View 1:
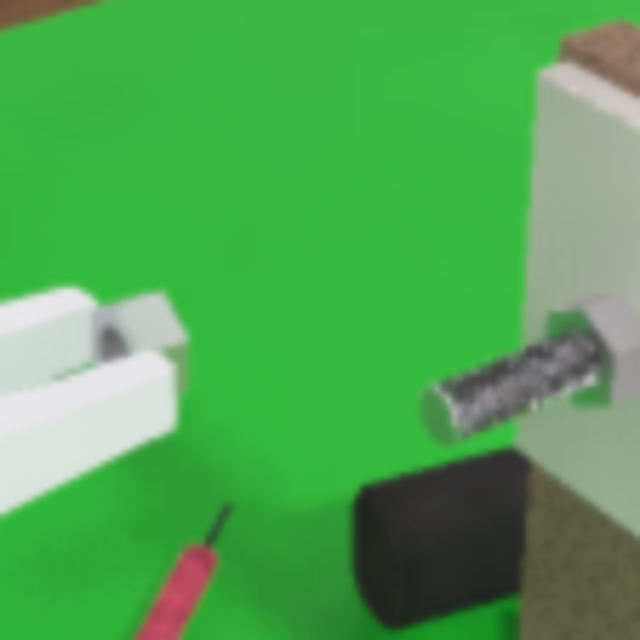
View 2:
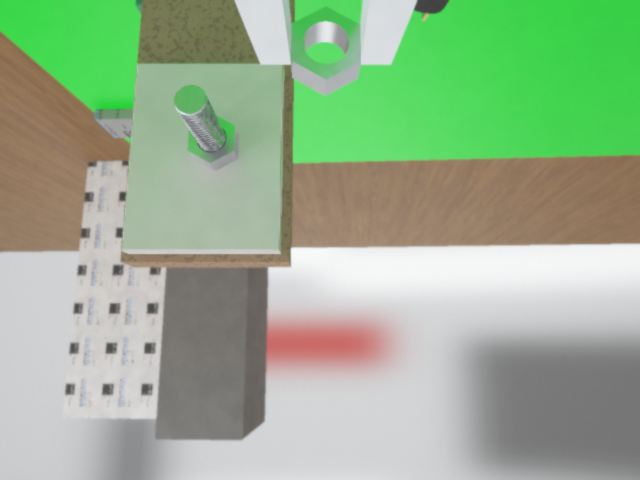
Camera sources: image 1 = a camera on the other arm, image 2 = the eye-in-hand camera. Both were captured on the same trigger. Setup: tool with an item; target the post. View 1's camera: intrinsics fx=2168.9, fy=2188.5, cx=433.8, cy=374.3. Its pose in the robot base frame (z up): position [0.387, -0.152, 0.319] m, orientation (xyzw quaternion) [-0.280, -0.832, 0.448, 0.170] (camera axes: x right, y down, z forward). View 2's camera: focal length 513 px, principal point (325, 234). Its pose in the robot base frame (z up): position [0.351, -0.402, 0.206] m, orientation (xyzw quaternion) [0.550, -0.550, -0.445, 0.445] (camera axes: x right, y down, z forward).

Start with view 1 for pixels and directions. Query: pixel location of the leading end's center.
(164, 342)
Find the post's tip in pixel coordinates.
(437, 417)
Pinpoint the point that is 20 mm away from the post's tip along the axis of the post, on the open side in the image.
(330, 462)
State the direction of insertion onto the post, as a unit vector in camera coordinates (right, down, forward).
[0.78, -0.31, 0.53]
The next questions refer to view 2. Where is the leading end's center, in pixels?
(324, 61)
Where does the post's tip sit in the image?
(190, 99)
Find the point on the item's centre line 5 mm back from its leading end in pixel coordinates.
(325, 50)
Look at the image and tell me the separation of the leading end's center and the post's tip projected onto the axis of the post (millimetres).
23.6
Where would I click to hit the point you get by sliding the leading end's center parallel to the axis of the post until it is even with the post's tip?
(325, 104)
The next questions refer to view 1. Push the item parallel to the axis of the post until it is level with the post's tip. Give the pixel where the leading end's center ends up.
(287, 298)
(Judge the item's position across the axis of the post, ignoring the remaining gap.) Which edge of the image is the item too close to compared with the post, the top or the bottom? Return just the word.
top
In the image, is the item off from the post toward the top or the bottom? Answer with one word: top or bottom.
top
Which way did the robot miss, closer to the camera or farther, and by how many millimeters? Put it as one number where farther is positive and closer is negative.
+29.9 mm
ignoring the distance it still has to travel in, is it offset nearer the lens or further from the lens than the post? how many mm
further from the lens, 29.9 mm
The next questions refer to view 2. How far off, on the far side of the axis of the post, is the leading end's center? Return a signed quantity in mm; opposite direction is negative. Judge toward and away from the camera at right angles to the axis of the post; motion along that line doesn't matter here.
-12.6
